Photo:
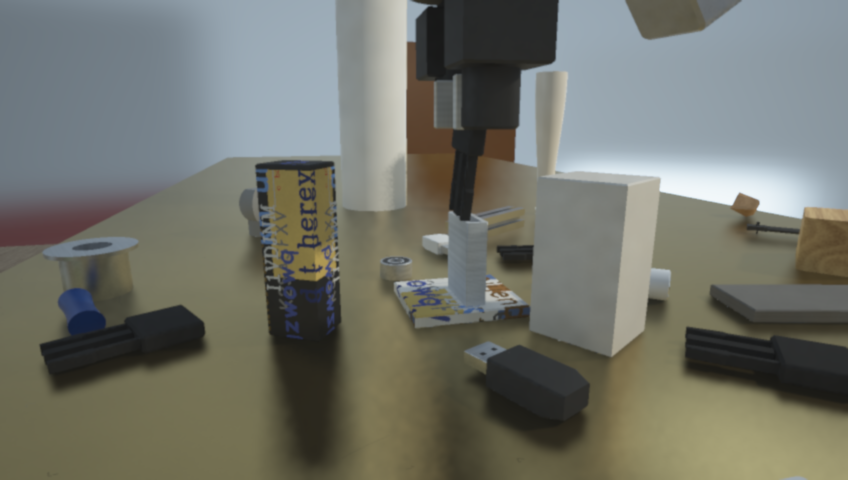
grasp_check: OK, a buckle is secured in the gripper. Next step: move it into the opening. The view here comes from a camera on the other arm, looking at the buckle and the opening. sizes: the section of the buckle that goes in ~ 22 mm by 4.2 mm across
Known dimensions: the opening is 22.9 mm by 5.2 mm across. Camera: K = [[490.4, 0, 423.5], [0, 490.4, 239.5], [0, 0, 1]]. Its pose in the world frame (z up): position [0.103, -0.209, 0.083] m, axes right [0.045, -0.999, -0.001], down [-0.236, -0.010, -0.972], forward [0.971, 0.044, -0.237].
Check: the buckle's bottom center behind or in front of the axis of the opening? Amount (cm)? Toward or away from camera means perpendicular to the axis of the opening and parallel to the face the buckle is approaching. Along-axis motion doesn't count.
Unclear from this view: probably between 0.70 cm in front and 0.30 cm behind. A closer look or another angle would help.

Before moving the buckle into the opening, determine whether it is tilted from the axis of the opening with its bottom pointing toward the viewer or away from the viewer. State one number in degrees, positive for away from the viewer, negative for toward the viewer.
3

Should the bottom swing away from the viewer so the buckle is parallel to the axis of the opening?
no

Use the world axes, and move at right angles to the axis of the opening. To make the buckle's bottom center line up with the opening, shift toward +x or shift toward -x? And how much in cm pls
Can't tell exactly from this view: probably between 0.70 cm -x and 0.30 cm +x. I'd look again from closer, or from another side.

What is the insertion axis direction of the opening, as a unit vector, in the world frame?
[0.00, 0.00, -1.00]

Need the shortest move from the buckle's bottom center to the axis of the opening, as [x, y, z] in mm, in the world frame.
[1.3, -3.6, 0.0]

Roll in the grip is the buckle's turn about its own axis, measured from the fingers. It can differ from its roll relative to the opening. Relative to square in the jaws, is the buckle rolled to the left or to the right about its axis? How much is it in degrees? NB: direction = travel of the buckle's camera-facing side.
0 degrees

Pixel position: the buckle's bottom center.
(459, 214)

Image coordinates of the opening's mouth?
(467, 216)

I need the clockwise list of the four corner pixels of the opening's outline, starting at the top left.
(453, 212), (464, 211), (482, 221), (470, 222)

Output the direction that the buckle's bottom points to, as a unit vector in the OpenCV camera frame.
[-0.09, 0.95, 0.29]

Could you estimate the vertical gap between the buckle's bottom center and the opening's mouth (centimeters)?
0.10

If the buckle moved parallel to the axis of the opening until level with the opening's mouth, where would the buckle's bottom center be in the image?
(458, 217)
